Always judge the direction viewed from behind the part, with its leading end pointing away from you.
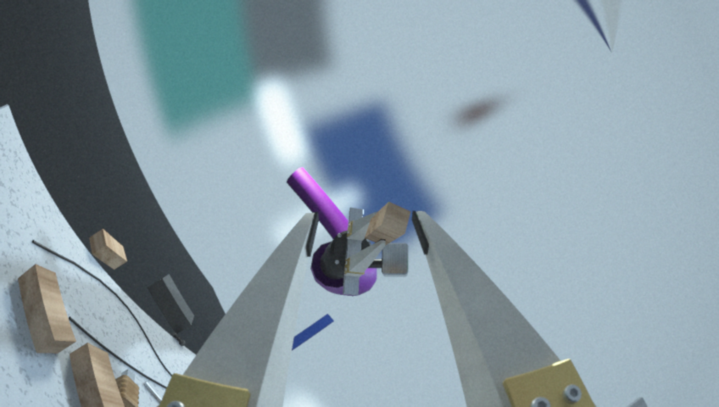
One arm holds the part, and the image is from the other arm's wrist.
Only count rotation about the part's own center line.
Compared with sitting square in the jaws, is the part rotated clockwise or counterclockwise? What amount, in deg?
15.0° counterclockwise
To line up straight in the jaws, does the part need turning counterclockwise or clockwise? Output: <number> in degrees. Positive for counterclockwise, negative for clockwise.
-15.0
